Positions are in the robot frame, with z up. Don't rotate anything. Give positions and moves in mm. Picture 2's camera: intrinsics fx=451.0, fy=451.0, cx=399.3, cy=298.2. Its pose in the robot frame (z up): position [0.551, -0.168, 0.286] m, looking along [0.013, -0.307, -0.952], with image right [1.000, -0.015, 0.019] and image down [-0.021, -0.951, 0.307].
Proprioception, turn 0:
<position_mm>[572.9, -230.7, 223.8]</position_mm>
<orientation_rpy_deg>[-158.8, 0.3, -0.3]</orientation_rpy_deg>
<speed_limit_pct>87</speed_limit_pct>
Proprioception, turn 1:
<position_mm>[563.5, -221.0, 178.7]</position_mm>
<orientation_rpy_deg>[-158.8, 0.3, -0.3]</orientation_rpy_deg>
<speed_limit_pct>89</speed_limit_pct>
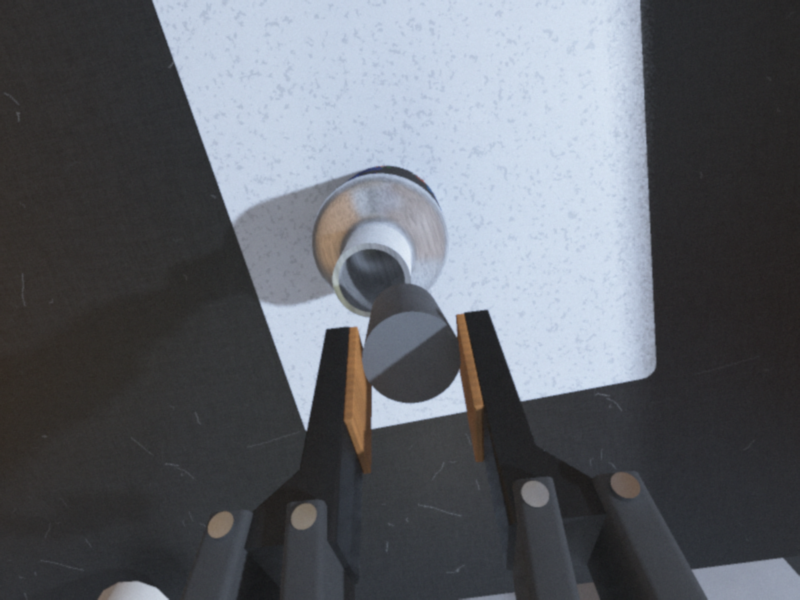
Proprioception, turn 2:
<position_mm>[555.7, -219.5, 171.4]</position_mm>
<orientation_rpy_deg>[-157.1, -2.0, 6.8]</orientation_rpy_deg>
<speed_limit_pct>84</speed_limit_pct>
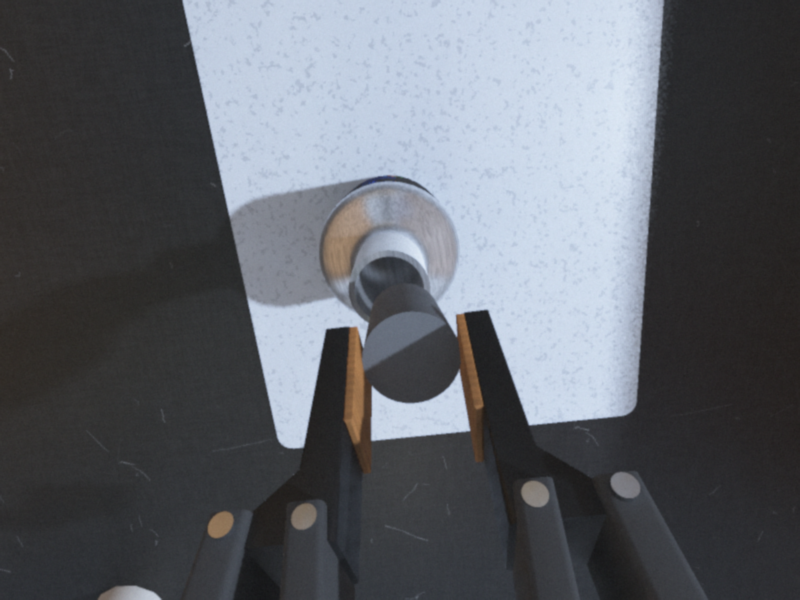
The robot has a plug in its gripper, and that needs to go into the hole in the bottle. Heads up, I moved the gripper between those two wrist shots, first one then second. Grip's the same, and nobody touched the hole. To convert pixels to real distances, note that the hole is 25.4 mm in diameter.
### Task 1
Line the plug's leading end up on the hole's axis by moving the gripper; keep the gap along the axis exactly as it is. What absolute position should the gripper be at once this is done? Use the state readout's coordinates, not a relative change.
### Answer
[550.6, -214.5, 171.4]
